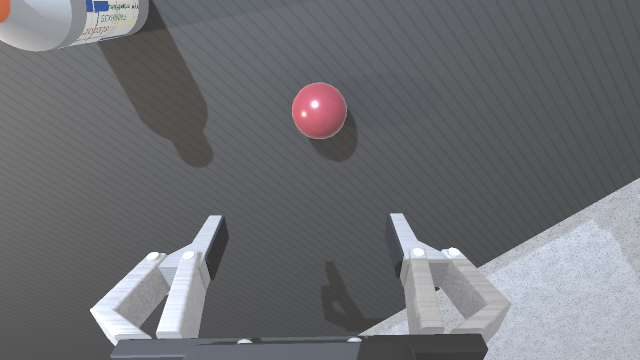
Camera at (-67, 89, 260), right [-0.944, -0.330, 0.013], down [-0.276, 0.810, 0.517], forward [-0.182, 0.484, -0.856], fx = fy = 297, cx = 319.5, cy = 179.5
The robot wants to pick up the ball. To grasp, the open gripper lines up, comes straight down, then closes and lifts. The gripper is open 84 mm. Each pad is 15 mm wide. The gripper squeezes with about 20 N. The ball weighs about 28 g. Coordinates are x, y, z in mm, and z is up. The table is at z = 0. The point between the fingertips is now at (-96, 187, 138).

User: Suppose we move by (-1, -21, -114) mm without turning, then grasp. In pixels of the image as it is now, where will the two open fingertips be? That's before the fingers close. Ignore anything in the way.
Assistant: (268, 117) and (370, 116)

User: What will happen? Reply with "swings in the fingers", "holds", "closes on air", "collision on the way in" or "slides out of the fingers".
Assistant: holds
